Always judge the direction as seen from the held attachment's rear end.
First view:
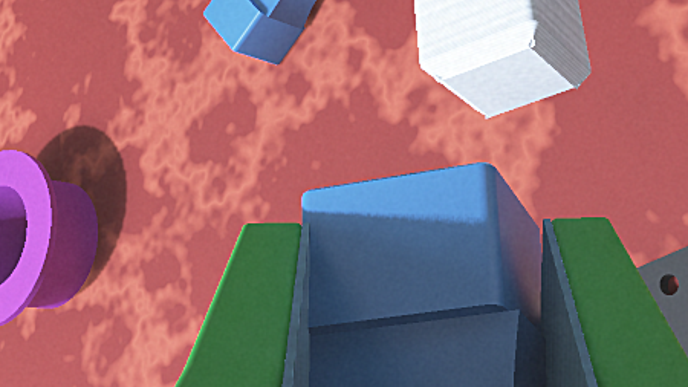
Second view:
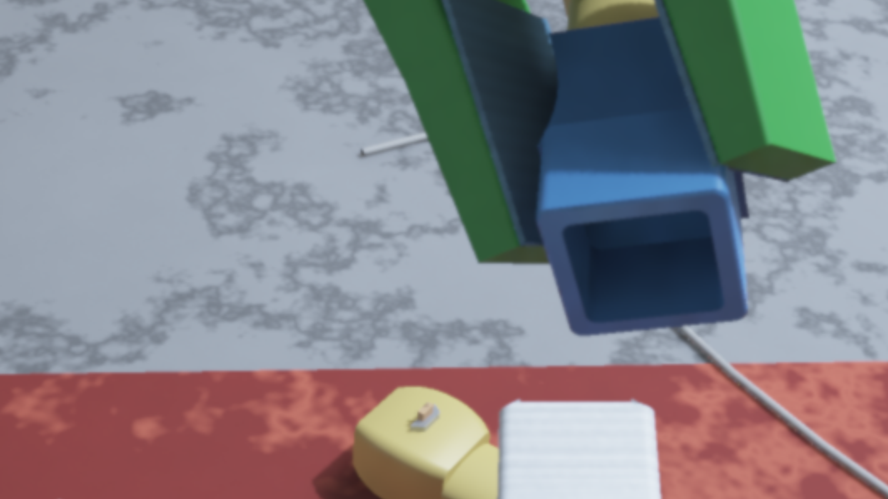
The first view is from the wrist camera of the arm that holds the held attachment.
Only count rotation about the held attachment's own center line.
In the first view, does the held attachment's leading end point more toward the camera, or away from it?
Away

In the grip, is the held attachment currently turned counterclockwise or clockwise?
Counterclockwise

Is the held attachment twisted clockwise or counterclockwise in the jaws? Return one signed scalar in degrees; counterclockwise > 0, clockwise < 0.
+20
